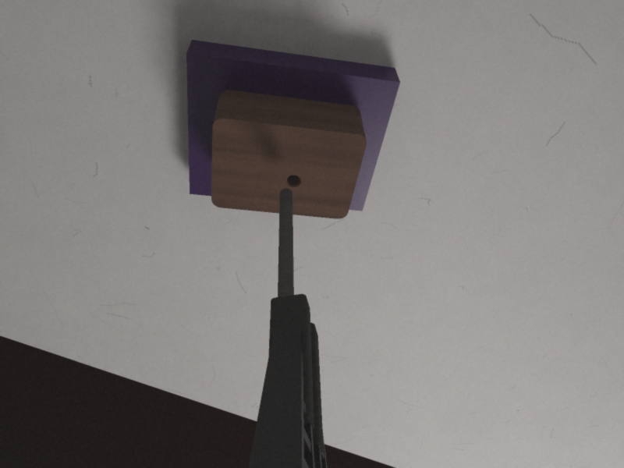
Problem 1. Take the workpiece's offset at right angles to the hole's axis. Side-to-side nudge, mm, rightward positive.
2 mm
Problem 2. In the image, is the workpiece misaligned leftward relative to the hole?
Yes
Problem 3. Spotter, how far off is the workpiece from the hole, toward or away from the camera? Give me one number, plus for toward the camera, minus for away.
+1 mm
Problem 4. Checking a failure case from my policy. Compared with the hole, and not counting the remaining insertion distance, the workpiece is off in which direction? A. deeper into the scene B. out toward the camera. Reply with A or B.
B
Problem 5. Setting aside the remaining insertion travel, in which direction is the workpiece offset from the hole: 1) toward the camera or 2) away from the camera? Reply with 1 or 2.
1
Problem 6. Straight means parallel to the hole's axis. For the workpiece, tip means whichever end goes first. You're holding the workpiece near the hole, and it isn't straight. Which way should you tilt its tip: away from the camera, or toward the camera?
toward
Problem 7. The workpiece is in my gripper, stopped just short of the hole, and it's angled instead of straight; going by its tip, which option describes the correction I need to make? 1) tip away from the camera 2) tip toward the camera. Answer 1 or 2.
2
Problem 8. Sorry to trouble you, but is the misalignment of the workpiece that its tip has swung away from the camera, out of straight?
Yes
